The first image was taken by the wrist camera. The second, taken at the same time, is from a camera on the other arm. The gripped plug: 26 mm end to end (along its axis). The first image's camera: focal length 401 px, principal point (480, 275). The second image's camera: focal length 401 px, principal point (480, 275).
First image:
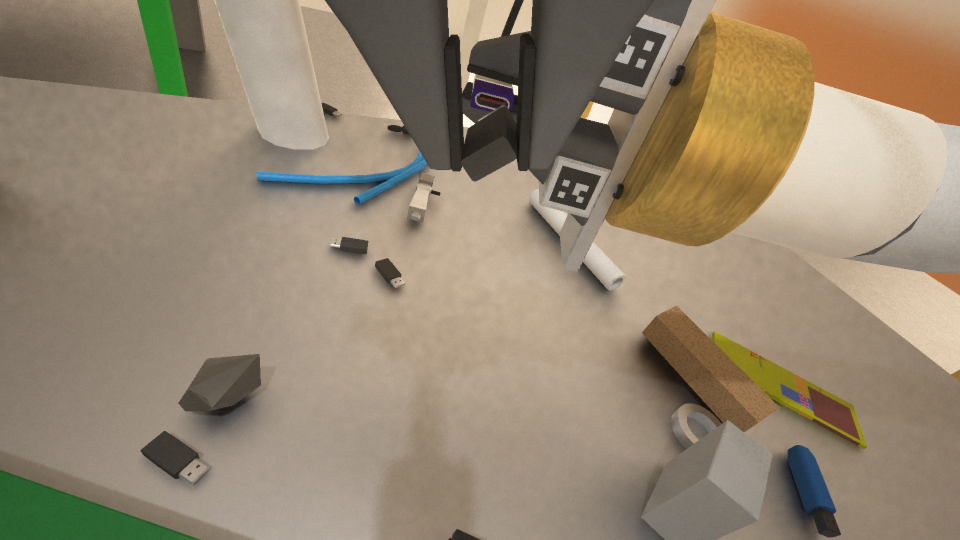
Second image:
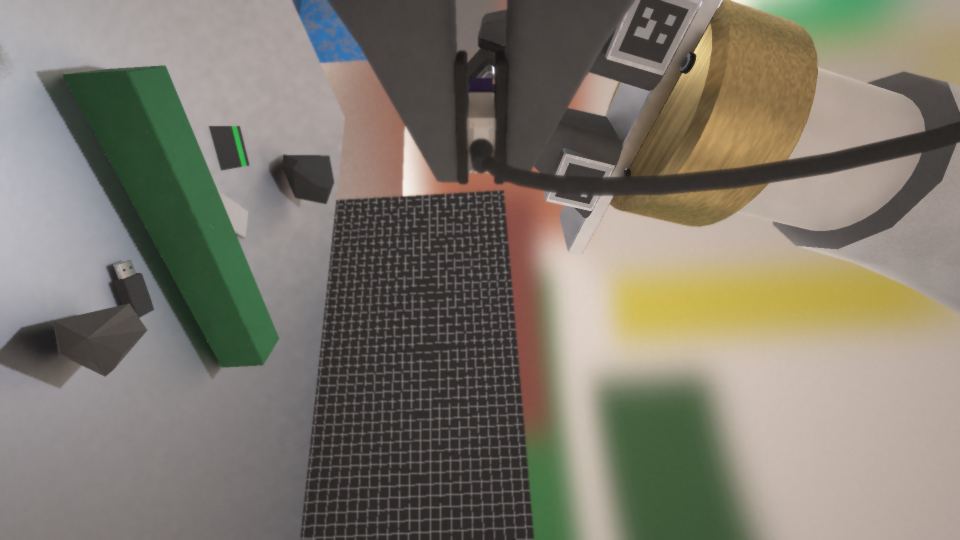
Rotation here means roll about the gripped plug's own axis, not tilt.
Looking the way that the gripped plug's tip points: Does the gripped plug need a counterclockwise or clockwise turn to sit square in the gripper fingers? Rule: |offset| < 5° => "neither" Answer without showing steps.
Clockwise
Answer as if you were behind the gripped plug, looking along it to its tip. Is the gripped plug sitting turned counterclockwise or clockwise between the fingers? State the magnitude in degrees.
Counterclockwise, 31.2°
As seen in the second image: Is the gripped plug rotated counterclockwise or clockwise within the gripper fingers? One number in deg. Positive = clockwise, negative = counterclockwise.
31.2
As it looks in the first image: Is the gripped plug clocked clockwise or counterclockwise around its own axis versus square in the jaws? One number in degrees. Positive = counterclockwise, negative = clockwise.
31.2
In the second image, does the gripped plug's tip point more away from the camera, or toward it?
Toward
